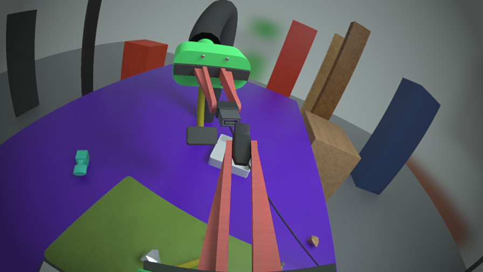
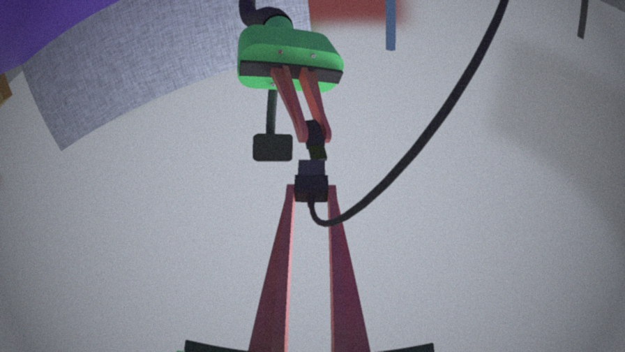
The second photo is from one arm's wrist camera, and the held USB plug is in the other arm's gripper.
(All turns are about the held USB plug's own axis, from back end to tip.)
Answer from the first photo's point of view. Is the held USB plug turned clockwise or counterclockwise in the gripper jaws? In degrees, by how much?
Clockwise, 16°
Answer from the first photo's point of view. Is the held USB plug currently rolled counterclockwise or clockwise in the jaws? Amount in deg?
Clockwise, 16°
